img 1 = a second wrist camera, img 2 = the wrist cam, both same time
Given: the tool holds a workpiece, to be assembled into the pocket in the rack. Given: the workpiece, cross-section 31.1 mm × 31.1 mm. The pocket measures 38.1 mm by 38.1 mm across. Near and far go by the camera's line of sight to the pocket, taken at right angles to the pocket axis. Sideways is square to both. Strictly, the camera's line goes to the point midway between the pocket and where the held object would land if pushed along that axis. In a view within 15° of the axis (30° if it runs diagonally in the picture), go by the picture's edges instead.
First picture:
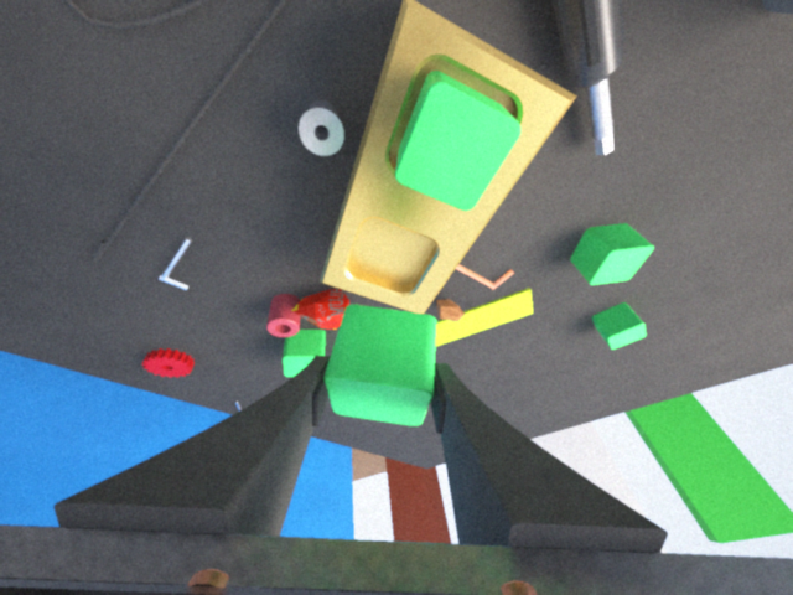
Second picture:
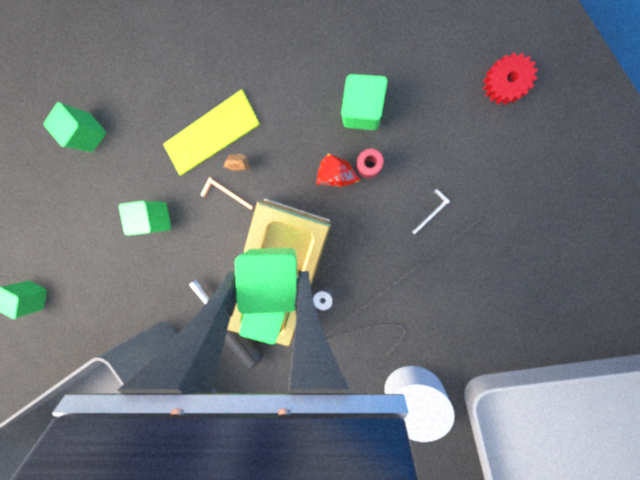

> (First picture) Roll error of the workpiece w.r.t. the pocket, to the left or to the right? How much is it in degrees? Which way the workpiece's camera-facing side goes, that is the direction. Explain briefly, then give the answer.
Across its leading end, its midline runs from x=349, y=328 to x=429, y=340
Matched to the pocket, that would run from x=350, y=321 to x=425, y=346
So it's rolled about 18° to the left
So: left, 18 degrees
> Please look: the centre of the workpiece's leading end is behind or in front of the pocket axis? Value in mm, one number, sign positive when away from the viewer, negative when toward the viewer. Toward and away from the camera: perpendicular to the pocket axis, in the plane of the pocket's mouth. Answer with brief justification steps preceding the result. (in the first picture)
The first picture: leading end at x=389, y=334, pocket at x=390, y=261
The second picture: leading end at x=272, y=272, pocket at x=285, y=248
Let g be the gap along the axis, d the offset away from the first picture's camera, and s the offset to the right in the first picture
s ≈ 2.9 mm
In the first picture it looks 26.7 mm out along the axis: 0.6 g + 0.8 d - 0.01 s = 26.7
In the second picture it looks 17.0 mm out along the axis: 0.26 g - 0.87 d + 0.41 s = 17.0
Solving: g = 49.2 mm, d = -3.5 mm
So: -3.5
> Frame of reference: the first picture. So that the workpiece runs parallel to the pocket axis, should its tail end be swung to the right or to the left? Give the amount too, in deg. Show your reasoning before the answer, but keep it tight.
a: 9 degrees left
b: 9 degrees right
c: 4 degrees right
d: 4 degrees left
Leading end at x=389, y=334
20 mm back along its center line: x=380, y=385
If it were straight, that would be at x=384, y=383
The difference has a component of 4.1 px to the left
At about 3.1 px/mm, that's 4.1 / 3.1 = 1.3 mm
Its tail end leans asin(1.3 / 20) = 4° that way, so its leading end points to the right
So: c
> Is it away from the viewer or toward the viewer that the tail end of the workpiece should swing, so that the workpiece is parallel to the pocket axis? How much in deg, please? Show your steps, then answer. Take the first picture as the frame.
Leading end at x=389, y=334
20 mm back along its center line: x=380, y=385
If it were straight, that would be at x=384, y=383
The difference has a component of 3.3 px away from the viewer
At about 1.6 px/mm, that's 3.3 / 1.6 = 2.1 mm
Its tail end leans asin(2.1 / 20) = 6° that way, so its leading end points toward the viewer
So: toward, 6 degrees
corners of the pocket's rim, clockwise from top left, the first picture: x=365, y=215, x=442, y=245, x=409, y=298, x=343, y=275
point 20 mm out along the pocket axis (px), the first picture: x=387, y=287
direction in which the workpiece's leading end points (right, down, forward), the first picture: [0.13, -0.75, 0.65]
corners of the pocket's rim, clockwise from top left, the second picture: x=269, y=220, x=314, y=234, x=300, y=276, x=257, y=263
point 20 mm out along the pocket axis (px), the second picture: x=282, y=255
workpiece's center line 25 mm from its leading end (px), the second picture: x=267, y=283
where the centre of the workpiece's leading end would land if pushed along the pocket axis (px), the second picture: x=282, y=252
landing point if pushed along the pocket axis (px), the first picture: x=396, y=256
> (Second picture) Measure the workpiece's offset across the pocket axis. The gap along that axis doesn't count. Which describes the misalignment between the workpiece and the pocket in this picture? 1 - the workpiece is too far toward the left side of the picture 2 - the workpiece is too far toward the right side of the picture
1
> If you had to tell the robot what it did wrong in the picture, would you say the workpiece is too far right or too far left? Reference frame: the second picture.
I'd say it's too far left.
